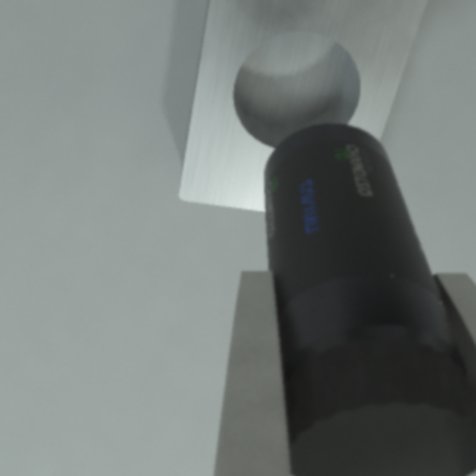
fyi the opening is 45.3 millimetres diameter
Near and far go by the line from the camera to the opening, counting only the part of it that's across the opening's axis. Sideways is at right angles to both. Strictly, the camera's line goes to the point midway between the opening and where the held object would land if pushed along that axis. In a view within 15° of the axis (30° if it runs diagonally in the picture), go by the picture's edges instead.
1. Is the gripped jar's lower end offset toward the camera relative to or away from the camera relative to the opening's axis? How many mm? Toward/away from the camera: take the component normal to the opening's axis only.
away, 6.3 mm
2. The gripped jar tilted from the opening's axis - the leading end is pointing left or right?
right
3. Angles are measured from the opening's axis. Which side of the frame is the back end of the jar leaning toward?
Left
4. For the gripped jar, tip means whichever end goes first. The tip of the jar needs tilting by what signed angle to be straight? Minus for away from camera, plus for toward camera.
-5°
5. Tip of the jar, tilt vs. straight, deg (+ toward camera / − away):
5°
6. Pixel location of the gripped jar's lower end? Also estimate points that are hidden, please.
(325, 172)
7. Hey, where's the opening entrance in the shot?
(296, 94)
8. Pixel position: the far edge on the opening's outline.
(315, 147)
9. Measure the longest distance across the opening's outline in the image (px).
129 px
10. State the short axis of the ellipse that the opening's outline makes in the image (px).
117 px
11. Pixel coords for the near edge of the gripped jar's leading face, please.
(309, 128)
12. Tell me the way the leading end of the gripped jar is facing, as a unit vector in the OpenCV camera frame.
[0.01, -0.59, 0.81]
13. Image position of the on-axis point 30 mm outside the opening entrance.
(310, 131)
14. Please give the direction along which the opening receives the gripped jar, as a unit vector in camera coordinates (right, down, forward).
[-0.04, -0.49, 0.87]
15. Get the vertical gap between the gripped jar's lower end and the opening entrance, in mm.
45.4 mm
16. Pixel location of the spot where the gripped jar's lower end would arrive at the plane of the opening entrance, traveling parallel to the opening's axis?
(303, 109)
